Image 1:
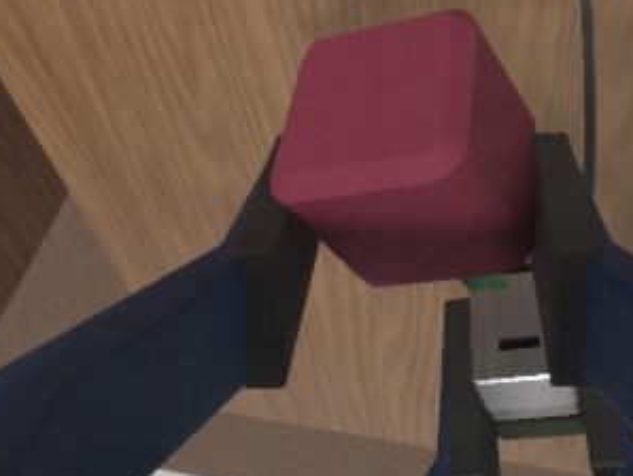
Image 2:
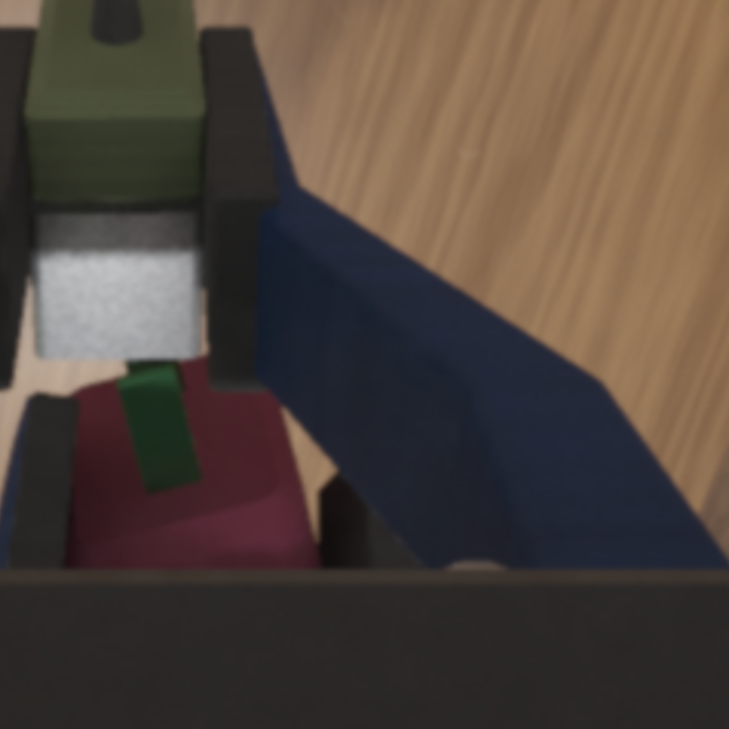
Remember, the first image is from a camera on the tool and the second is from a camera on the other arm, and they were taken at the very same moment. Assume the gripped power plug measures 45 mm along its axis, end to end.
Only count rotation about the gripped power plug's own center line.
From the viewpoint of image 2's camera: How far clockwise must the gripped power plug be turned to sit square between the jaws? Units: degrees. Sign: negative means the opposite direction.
+6
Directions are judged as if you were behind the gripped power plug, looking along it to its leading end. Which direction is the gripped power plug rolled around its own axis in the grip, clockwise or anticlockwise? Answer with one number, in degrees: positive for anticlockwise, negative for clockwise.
-6
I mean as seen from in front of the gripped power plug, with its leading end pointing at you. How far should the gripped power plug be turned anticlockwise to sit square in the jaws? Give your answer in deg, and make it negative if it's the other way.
-6
